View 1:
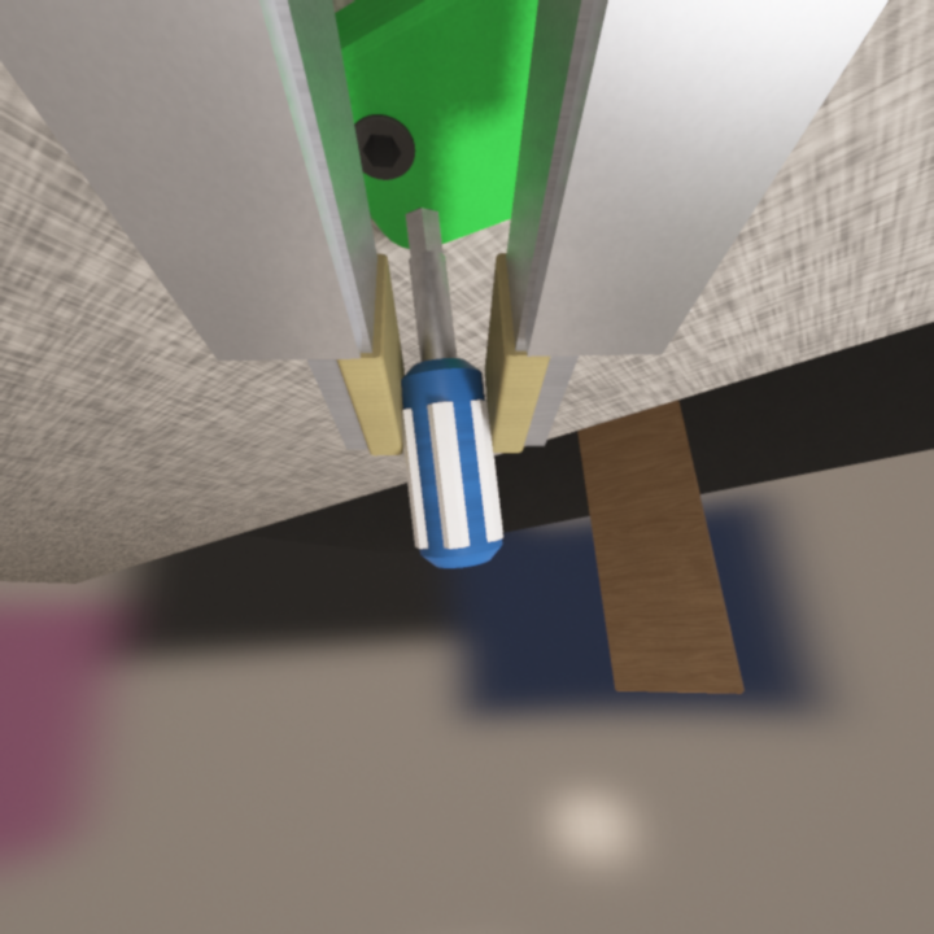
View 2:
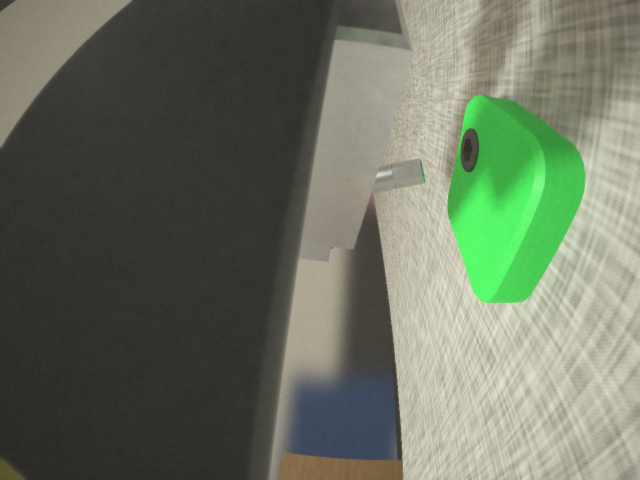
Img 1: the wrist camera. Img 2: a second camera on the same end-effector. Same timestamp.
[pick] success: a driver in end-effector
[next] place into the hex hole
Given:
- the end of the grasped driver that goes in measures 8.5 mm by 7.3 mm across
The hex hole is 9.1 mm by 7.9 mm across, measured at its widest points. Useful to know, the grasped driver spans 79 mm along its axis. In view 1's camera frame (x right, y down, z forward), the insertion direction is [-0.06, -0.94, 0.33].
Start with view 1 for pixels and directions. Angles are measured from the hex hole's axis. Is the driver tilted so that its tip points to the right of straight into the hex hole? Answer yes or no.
no

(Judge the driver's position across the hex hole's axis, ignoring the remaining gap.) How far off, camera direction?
2.3 mm too far from the camera.

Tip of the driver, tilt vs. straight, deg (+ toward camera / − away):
19°

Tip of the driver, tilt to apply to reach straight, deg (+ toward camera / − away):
-19°

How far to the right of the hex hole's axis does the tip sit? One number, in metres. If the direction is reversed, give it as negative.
0.0089

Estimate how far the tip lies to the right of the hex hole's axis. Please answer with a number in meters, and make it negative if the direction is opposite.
0.0089

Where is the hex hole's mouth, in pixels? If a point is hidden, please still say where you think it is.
(382, 151)

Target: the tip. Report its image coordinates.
(421, 215)

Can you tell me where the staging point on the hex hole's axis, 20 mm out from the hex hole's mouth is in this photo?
(381, 218)

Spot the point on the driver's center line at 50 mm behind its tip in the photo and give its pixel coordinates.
(447, 433)

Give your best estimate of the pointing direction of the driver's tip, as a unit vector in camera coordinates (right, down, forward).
[-0.12, -0.99, -0.01]

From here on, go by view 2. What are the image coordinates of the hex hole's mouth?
(467, 150)

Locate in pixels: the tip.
(423, 170)

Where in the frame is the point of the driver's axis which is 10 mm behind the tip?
(393, 176)

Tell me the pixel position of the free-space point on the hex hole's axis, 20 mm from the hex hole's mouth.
(412, 144)

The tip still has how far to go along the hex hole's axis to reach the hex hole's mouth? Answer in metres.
0.0164 m

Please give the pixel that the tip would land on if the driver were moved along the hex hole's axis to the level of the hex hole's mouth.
(469, 175)

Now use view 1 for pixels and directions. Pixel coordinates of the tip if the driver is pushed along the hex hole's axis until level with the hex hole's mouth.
(420, 163)

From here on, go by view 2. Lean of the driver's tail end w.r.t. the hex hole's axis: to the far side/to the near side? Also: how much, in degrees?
Far side, 12 degrees

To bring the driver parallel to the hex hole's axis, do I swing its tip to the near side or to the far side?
Far side

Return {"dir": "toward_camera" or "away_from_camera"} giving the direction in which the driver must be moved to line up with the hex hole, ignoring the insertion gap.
{"dir": "away_from_camera"}

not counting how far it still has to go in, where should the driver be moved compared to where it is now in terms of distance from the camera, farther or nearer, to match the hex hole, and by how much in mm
farther, 3.5 mm
